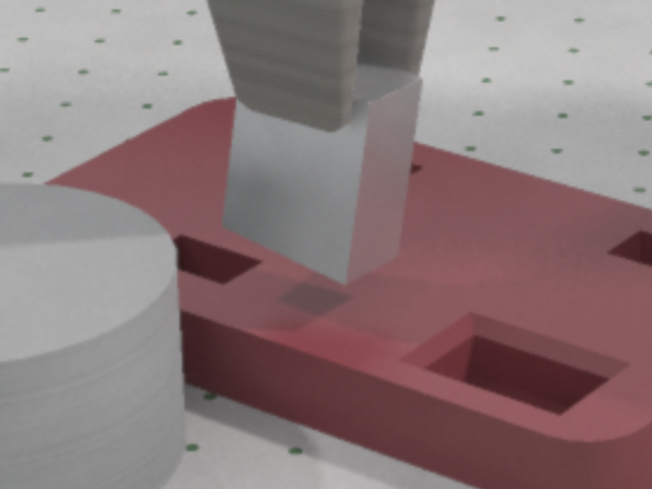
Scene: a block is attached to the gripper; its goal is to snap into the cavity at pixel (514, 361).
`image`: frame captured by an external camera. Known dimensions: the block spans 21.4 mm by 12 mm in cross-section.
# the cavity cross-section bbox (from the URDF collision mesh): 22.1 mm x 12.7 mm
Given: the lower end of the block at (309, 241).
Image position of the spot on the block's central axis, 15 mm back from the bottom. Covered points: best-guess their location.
(322, 143)

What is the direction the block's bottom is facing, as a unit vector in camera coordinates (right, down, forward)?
[-0.13, 0.93, 0.35]

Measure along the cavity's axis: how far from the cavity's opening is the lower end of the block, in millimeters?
8.2 mm

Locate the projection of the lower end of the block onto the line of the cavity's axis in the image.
(513, 306)

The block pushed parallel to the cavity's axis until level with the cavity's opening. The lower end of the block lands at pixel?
(311, 295)

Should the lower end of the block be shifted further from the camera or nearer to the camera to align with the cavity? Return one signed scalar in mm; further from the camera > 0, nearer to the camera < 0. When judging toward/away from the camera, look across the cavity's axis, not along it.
-20.9

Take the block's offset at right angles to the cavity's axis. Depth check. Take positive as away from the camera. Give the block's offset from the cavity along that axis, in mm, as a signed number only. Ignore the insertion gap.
+20.9

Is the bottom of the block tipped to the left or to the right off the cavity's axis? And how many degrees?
Left, 8.8 degrees

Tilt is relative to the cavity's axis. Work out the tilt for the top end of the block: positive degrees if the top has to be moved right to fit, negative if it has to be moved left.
-8.8°

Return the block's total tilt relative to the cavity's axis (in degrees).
9.0 degrees
